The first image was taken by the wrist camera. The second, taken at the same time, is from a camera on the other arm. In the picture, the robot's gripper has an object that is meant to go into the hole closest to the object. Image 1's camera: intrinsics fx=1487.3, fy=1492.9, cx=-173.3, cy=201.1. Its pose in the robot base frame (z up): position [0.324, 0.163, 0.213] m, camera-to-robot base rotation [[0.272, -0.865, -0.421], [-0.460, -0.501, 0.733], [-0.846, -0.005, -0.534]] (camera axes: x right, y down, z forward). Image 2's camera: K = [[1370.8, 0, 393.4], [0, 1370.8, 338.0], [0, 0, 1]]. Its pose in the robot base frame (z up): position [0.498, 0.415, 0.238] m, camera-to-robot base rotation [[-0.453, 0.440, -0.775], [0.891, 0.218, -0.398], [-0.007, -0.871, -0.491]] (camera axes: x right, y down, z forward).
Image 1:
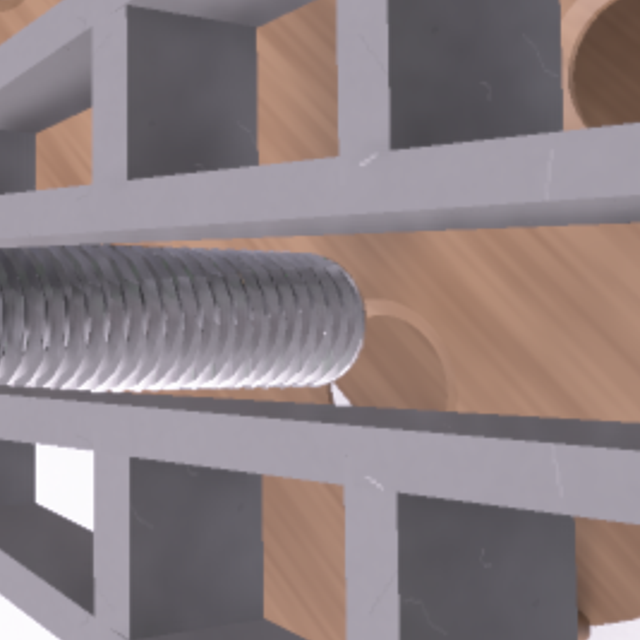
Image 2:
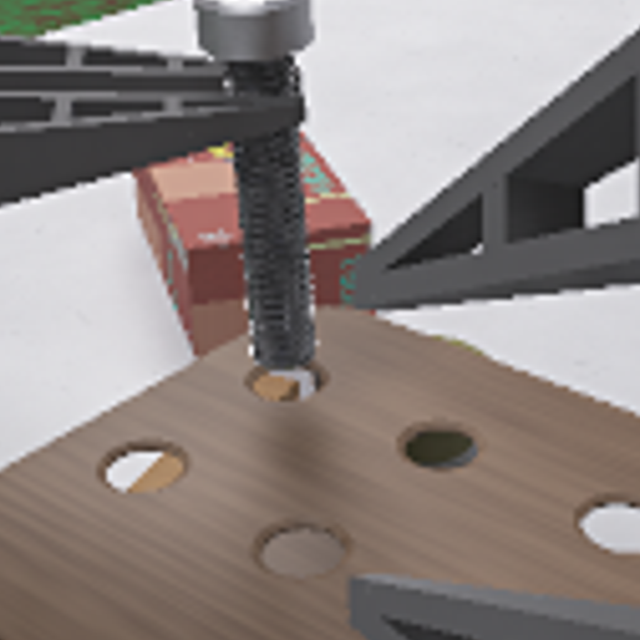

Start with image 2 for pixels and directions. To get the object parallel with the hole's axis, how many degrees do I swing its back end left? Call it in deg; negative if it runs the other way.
-2

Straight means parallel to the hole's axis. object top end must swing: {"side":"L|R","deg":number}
{"side":"R","deg":2}

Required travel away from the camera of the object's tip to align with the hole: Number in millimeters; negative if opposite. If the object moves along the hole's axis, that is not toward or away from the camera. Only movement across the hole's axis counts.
8.7

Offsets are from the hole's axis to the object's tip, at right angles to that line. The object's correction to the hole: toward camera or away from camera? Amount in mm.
Away from camera, 8.7 mm.

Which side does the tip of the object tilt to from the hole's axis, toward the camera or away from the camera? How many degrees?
away, 2°

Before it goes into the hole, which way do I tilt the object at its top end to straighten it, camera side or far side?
Far side
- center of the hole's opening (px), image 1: (379, 387)
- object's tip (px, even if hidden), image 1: (313, 319)
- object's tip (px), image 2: (284, 355)
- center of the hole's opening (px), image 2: (287, 379)
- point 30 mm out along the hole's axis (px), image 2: (281, 273)
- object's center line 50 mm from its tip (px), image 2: (267, 168)
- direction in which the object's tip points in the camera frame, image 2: [0.03, 0.85, 0.53]
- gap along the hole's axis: 12.0 mm
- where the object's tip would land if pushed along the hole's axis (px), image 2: (286, 397)
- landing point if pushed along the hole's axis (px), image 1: (379, 316)
